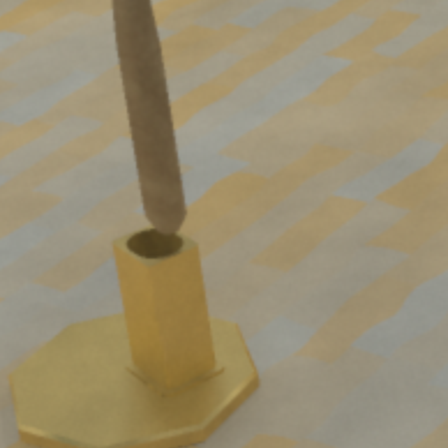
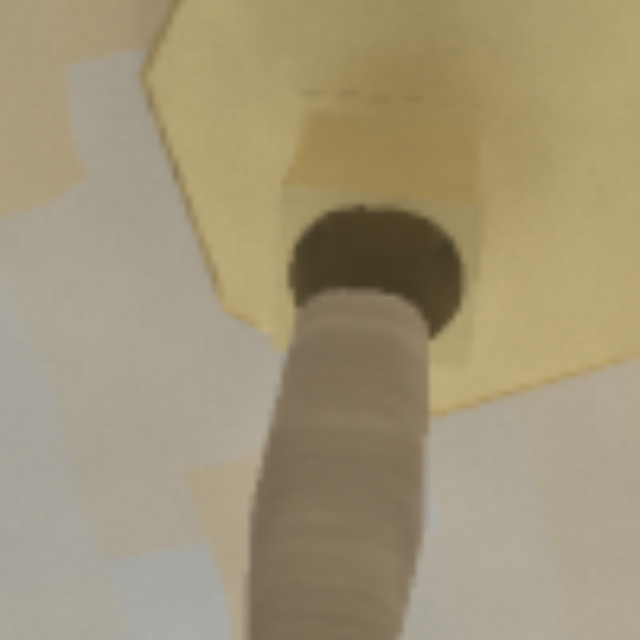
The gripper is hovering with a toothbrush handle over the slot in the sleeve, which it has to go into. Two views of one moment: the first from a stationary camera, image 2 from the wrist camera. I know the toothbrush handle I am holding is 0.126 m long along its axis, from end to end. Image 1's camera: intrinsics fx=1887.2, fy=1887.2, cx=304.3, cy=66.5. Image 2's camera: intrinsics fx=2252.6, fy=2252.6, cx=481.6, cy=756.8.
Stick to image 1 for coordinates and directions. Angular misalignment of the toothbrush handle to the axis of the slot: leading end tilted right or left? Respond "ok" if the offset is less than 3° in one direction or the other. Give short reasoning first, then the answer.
Leading end at (167, 227)
50 mm back along its center line: (138, 45)
If it were straight, that would be at (139, 46)
The difference has a component of 0.6 px left
At about 4.18 px/mm, that's 0.6 / 4.18 = 0.1 mm
Its rear end leans asin(0.1 / 50) = 0° that way
Answer: ok
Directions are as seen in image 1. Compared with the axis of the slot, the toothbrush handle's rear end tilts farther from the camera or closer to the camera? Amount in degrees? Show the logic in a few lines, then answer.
Leading end at (167, 227)
50 mm back along its center line: (138, 45)
If it were straight, that would be at (139, 46)
The difference has a component of 0.4 px farther from the camera
At about 1.62 px/mm, that's 0.4 / 1.62 = 0.2 mm
Its rear end leans asin(0.2 / 50) = 0° that way
Answer: 0°
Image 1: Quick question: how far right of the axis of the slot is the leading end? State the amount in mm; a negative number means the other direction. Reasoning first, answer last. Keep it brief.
Leading end at (167, 227), slot at (154, 243)
Gap along the axis ≈ 3.2 mm
Pushed straight in, it lands at (169, 238)
Its miss has a component of 15.4 px right
Scale that way ≈ 4.0 px/mm
Offset = 15.4 / 4.0 = 3.8 mm
Answer: 3.8
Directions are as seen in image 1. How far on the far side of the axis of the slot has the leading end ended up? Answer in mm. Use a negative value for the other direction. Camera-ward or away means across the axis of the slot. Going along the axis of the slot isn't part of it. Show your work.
Image 1: leading end at (167, 227), slot at (154, 243)
Image 2: leading end at (362, 329), slot at (376, 278)
Let g be the gap along the axis, d the offset away from image 1's camera, and s the offset to the right in image 1
s ≈ 3.9 mm
In image 1 it looks 3.3 mm out along the axis: 0.88 g + 0.48 d = 3.3
In image 2 it looks -0.7 mm across the axis (right is positive): 0.91 d - 0.42 s = -0.7
Solving: g = 3.2 mm, d = 1.0 mm
Answer: 1.0
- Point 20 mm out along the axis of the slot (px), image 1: (143, 172)
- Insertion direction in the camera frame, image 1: [0.11, 0.91, 0.41]
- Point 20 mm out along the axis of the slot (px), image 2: (368, 338)
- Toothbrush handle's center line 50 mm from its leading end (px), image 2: (337, 521)
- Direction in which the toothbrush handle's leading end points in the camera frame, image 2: [-0.01, -0.44, 0.90]
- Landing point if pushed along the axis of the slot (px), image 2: (363, 320)
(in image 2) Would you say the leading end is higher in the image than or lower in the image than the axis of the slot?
Lower
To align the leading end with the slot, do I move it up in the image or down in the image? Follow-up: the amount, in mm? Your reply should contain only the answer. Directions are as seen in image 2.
Up, 3.8 mm
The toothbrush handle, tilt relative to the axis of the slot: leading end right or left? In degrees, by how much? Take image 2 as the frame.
0°
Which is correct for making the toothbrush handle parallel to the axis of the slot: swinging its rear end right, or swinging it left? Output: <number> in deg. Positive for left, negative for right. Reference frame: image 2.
0
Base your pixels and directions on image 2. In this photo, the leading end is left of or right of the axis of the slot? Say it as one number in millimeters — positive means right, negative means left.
-1.3
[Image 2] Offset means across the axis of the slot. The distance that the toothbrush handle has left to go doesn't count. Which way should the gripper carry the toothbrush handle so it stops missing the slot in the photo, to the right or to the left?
It should carry it to the right.
